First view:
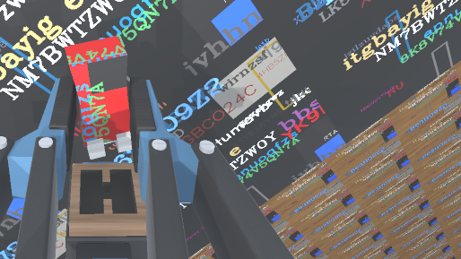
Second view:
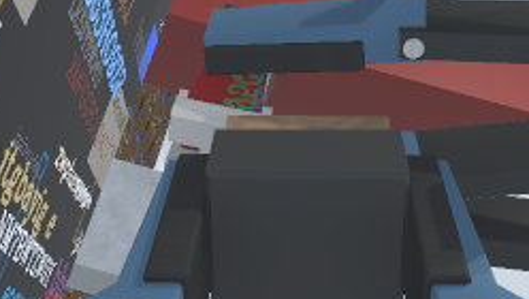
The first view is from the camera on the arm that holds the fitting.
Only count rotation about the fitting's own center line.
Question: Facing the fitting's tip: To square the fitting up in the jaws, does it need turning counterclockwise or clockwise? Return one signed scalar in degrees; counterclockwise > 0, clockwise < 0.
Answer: 13
